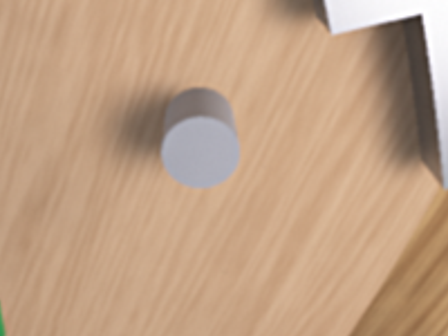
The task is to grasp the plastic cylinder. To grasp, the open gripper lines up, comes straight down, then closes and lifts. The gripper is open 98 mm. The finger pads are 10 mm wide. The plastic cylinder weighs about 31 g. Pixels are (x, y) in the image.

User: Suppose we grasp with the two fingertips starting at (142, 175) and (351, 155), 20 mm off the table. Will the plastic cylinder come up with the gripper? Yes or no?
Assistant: No
